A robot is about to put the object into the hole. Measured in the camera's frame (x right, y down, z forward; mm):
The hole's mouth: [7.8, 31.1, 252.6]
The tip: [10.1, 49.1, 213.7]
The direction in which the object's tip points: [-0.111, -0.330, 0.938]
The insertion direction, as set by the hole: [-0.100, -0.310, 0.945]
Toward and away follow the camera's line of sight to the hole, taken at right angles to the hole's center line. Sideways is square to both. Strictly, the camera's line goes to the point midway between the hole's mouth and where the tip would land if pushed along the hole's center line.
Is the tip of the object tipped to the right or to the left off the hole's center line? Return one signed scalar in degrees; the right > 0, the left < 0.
-0.3

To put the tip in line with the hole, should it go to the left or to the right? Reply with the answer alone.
right

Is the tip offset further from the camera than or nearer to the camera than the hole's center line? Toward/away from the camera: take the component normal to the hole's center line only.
further

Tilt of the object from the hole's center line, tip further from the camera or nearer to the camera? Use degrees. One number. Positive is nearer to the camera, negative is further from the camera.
1.3
